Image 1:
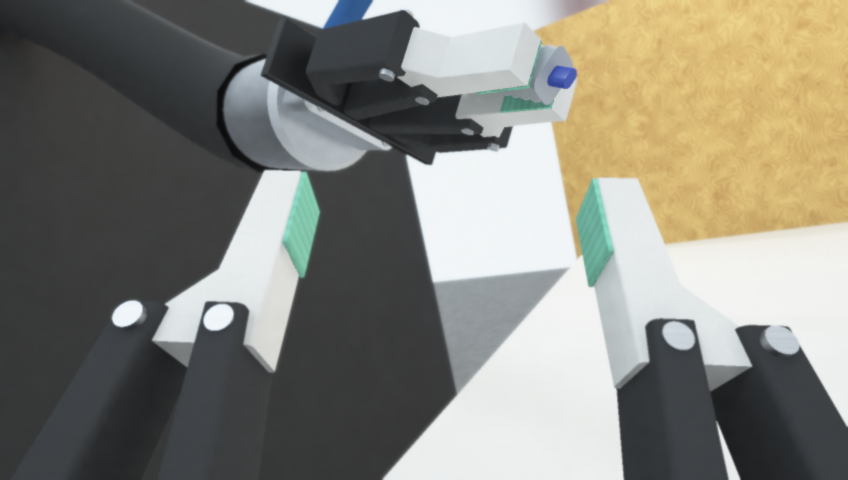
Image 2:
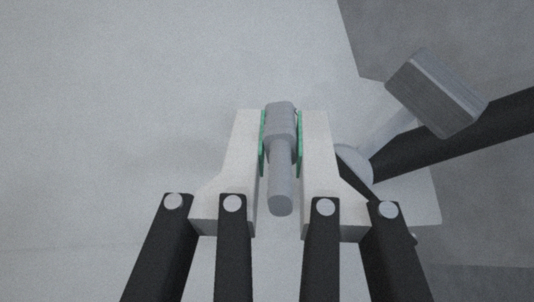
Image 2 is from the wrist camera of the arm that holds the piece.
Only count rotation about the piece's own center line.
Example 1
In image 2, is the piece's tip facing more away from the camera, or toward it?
Away
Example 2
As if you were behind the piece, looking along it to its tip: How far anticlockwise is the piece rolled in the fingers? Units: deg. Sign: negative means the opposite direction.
8.9
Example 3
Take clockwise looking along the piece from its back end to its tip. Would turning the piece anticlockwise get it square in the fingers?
No
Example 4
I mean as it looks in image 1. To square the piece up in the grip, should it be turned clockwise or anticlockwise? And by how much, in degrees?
Anticlockwise, 8.9 degrees
